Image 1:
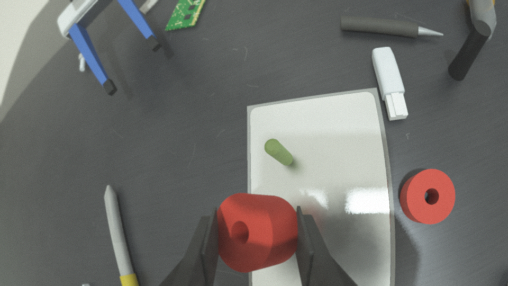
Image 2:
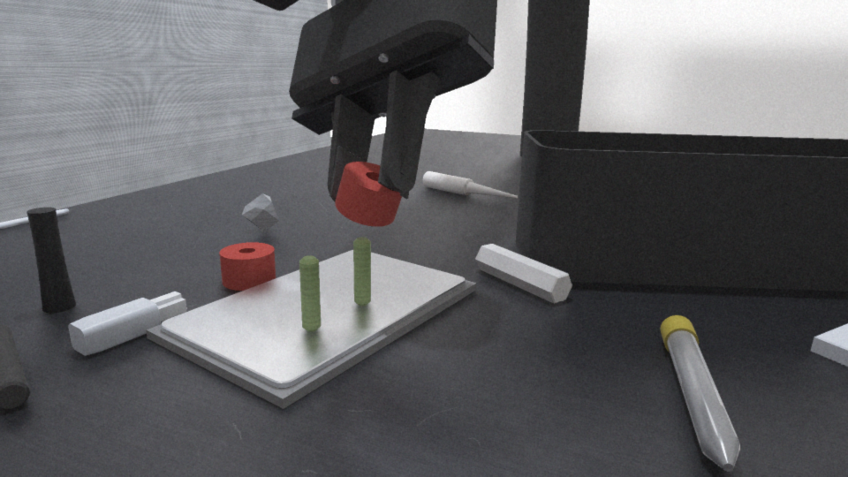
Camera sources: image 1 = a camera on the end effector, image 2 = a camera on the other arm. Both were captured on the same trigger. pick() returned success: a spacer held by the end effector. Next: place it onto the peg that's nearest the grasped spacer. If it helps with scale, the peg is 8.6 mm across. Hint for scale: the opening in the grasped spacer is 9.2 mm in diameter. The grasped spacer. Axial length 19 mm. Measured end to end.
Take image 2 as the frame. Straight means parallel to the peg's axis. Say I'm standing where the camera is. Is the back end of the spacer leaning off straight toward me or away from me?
Toward
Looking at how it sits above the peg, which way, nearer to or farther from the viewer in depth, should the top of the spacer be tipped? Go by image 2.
Away from the viewer
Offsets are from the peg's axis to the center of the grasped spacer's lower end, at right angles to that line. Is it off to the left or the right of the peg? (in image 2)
right
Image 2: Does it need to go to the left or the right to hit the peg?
left
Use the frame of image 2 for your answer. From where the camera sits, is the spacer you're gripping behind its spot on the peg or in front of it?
Behind
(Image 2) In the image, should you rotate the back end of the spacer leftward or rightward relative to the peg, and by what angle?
Leftward, 15.1°
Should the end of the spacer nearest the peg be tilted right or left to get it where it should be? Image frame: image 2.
right
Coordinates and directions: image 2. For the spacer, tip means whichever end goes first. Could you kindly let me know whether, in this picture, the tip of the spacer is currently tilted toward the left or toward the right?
The tip is tilted toward the left.
